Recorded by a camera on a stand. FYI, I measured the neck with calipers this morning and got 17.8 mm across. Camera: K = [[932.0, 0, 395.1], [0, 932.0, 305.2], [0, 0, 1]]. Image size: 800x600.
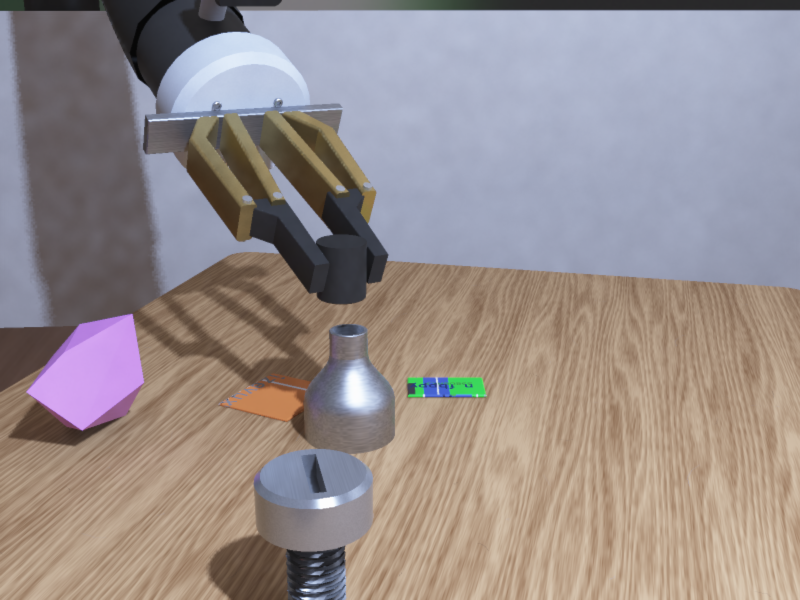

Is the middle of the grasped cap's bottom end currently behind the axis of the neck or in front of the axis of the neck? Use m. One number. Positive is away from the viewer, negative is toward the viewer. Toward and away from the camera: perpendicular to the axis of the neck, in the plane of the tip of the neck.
0.0011

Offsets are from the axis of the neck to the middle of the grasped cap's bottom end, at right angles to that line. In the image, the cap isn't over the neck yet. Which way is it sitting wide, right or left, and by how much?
Left, 2.9 mm

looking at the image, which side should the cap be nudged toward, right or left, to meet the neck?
right

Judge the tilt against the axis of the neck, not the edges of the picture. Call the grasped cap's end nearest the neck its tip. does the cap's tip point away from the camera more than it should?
yes

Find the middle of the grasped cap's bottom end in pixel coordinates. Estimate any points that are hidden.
(341, 296)

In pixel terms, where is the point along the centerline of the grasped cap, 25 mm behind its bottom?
(341, 243)

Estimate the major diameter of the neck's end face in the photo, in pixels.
38 px

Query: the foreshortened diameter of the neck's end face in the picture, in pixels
13 px

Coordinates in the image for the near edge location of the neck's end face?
(348, 336)

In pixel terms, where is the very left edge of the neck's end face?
(329, 330)

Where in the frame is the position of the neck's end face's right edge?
(367, 329)

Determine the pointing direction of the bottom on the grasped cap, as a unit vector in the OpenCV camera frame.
[-0.02, 0.94, 0.34]

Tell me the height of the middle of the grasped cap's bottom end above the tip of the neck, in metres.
0.0158 m

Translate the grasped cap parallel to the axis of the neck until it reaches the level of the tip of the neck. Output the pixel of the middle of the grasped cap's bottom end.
(342, 329)
